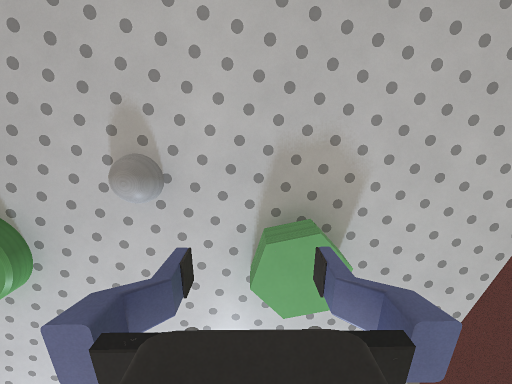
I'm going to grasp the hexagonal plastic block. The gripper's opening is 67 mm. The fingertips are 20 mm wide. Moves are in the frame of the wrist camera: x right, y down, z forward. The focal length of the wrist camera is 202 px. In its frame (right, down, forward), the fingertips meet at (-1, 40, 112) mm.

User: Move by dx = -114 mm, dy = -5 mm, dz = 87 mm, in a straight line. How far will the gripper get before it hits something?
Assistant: About 127 mm

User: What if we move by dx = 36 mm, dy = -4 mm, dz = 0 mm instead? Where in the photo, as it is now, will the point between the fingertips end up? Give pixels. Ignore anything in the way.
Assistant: (319, 256)

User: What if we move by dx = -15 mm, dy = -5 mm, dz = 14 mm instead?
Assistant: (230, 247)

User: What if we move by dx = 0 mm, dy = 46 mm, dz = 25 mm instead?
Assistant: (254, 318)

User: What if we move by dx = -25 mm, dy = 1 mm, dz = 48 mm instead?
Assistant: (223, 243)
